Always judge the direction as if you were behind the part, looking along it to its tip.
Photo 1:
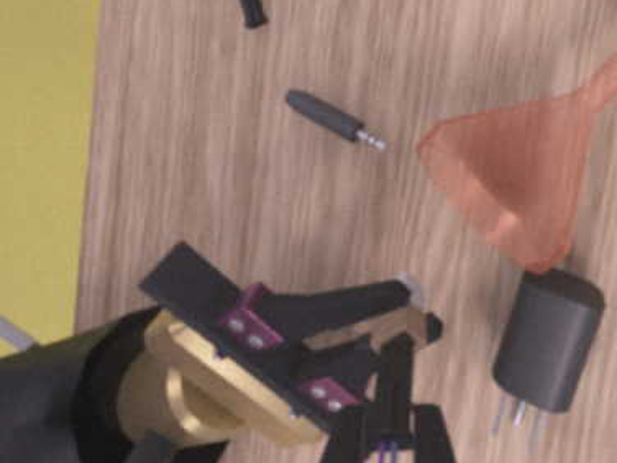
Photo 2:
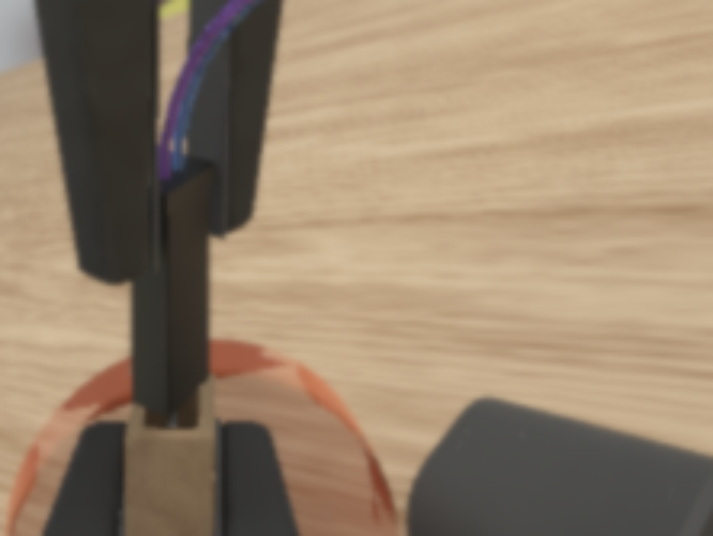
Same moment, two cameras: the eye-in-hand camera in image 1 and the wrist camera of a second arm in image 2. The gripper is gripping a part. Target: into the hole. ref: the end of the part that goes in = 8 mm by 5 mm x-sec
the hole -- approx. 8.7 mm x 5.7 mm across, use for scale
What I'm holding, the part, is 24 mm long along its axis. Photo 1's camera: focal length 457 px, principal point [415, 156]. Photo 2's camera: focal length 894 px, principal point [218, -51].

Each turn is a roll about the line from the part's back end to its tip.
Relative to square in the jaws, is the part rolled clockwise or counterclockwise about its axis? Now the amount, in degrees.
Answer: Counterclockwise, 9°
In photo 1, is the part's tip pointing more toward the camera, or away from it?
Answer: Away
